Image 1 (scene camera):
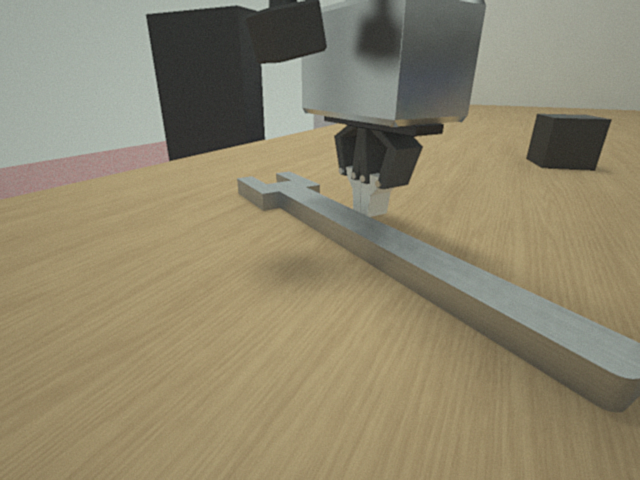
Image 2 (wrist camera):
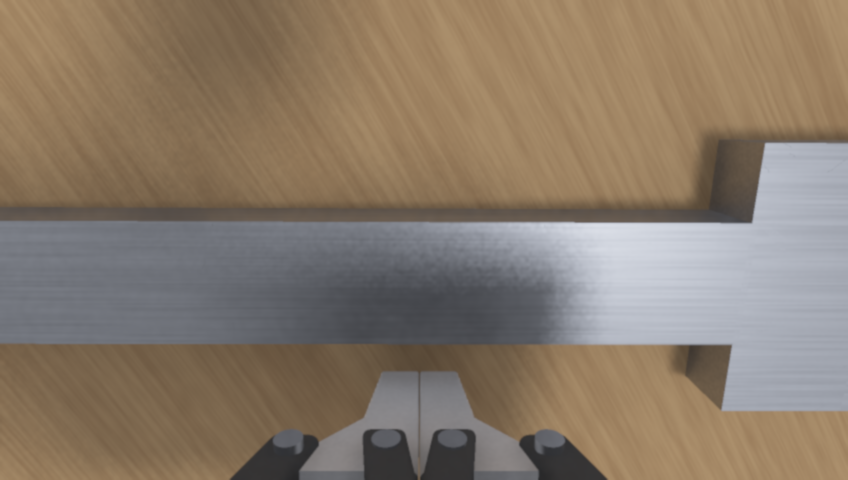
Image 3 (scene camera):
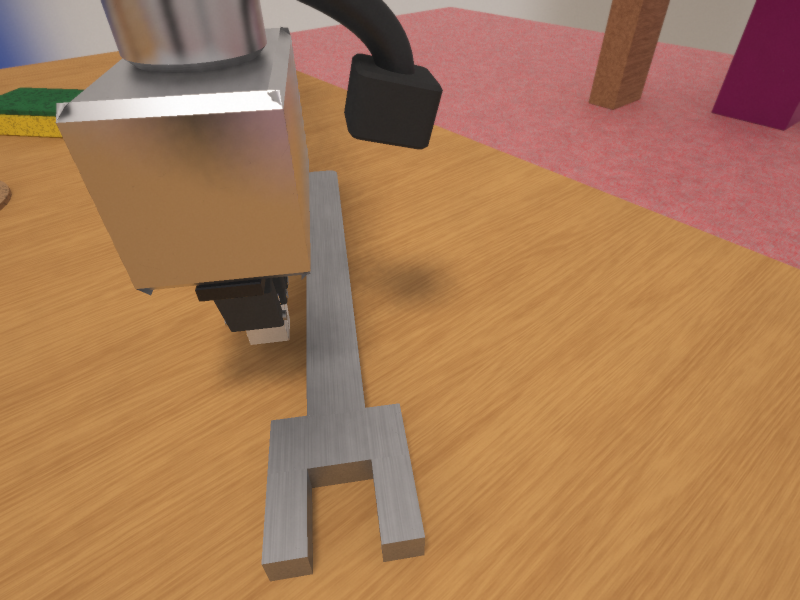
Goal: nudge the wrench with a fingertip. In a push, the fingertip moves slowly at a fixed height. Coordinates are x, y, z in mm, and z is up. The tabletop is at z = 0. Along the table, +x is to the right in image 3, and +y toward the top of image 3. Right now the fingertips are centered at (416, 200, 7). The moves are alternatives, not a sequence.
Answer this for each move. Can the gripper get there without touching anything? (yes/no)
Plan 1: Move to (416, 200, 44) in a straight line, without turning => yes
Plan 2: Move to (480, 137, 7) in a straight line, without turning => no
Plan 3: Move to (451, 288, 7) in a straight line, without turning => no
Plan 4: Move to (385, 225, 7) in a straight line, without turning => yes
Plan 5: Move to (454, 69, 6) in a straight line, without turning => no
